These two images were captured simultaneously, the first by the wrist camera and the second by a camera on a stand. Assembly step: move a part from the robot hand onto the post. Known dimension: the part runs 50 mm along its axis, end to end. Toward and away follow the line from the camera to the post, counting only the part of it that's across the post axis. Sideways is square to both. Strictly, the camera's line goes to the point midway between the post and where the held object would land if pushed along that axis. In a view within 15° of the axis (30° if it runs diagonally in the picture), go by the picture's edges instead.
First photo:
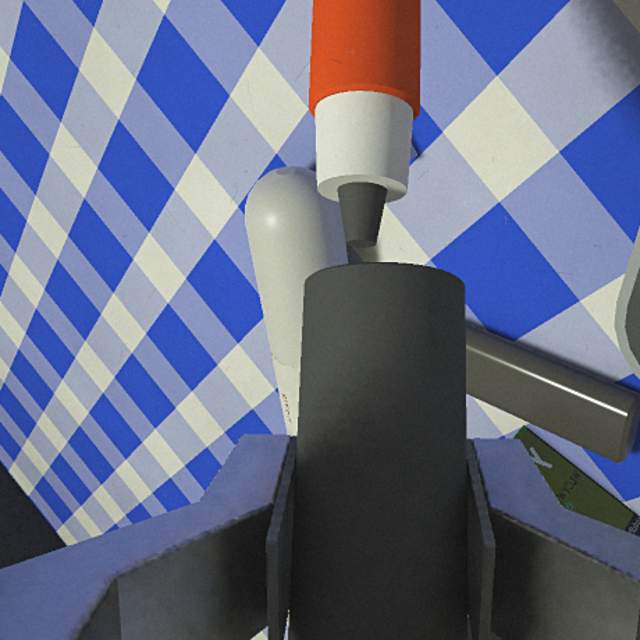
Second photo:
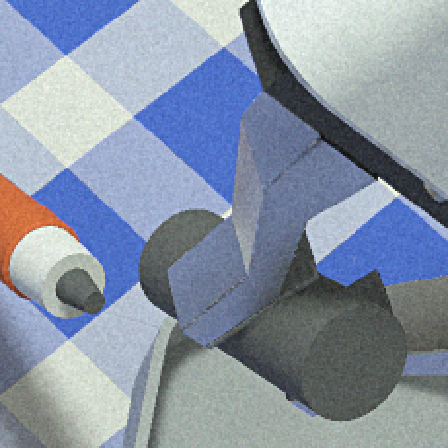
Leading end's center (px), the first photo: [384, 284]
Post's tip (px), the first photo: [360, 243]
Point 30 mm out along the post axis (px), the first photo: [355, 451]
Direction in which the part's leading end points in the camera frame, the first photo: [0.02, -0.96, 0.26]
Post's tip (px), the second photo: [94, 303]
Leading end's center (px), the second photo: [186, 260]
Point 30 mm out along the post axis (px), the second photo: [176, 371]
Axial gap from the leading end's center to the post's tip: 9.8 mm
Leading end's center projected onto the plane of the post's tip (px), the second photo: [158, 240]
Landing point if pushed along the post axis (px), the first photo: [386, 209]
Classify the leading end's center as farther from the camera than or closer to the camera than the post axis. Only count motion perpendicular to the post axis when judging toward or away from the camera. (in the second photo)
Farther
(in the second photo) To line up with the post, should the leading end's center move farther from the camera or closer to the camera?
Closer
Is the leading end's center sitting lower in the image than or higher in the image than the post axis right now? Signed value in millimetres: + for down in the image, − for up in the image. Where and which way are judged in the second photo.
-16.6
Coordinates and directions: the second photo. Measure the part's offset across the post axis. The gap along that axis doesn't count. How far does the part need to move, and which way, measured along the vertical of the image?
16.6 mm toward the bottom
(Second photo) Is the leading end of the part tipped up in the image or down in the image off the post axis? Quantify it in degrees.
Down, 3°
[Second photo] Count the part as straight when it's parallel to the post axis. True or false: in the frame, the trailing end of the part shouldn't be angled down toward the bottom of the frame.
False
